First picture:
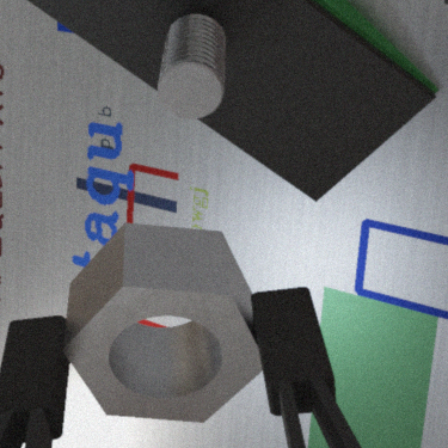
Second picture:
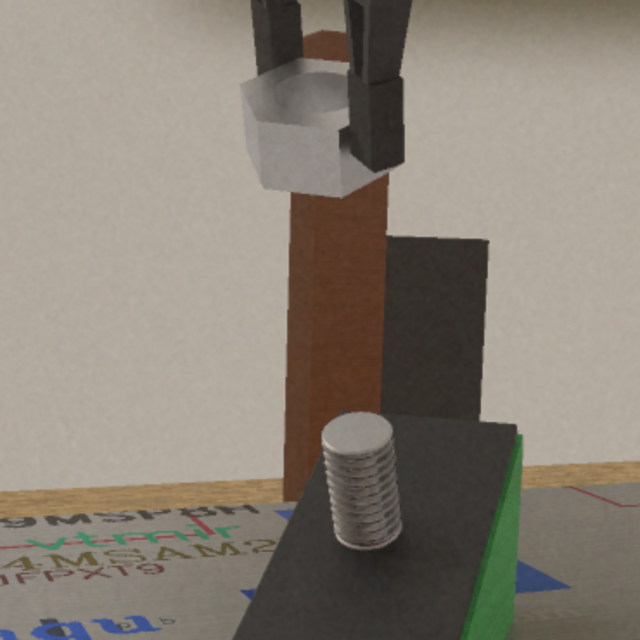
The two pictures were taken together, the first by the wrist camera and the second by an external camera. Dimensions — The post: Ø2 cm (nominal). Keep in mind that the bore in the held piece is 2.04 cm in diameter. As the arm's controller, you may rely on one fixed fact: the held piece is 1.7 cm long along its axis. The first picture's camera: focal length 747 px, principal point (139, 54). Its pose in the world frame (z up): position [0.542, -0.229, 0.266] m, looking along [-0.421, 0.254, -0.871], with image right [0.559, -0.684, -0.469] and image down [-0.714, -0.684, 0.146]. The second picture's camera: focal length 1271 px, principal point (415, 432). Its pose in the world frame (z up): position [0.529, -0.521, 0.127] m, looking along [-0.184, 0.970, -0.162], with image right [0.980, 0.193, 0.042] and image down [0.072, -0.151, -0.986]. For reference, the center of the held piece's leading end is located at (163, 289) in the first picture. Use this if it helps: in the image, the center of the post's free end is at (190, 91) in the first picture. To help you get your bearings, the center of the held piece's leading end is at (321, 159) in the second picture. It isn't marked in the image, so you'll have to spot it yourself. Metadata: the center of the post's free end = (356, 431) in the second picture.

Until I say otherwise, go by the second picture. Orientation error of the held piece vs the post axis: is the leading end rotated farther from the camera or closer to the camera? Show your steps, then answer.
Leading end at (321, 159)
10 mm back along its center line: (319, 120)
If it were straight, that would be at (317, 118)
The difference has a component of 1.7 px closer to the camera
At about 1.65 px/mm, that's 1.7 / 1.65 = 1.0 mm
Its tail end leans asin(1.0 / 10) = 6° that way, so its leading end points farther from the camera
=> Farther
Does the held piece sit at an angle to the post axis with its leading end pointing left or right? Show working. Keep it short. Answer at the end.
Leading end at (321, 159)
10 mm back along its center line: (319, 120)
If it were straight, that would be at (317, 118)
The difference has a component of 2.3 px right
At about 4.36 px/mm, that's 2.3 / 4.36 = 0.5 mm
Its tail end leans asin(0.5 / 10) = 3° that way, so its leading end points left
=> Left
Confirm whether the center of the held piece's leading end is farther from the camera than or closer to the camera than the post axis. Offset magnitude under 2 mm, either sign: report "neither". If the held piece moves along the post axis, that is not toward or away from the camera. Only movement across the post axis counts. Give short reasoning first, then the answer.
The second picture: leading end at (321, 159), post at (356, 431)
The first picture: leading end at (163, 289), post at (190, 91)
Let g be the gap along the axis, d the offset away from the second picture's camera, and s the offset to the right in the second picture
s ≈ -0.6 mm
In the second picture it looks 64.3 mm out along the axis: 0.81 g + 0.58 d = 64.3
In the first picture it looks -1.1 mm across the axis (right is positive): -0.97 d + 0.23 s = -1.1
Solving: g = 78.7 mm, d = 1.0 mm
=> neither
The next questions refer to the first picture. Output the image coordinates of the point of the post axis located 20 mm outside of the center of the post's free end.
(186, 129)
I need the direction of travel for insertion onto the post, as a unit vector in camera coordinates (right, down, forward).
[0.11, -0.46, 0.88]
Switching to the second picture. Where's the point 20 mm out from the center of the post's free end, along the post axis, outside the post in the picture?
(349, 369)
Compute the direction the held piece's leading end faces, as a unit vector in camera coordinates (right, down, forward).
[0.00, 0.75, 0.66]
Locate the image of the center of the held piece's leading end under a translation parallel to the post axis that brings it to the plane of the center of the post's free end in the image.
(354, 429)
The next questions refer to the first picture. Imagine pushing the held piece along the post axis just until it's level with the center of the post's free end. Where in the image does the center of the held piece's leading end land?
(186, 92)
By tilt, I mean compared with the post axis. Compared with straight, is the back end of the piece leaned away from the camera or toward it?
Toward the camera
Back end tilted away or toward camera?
toward
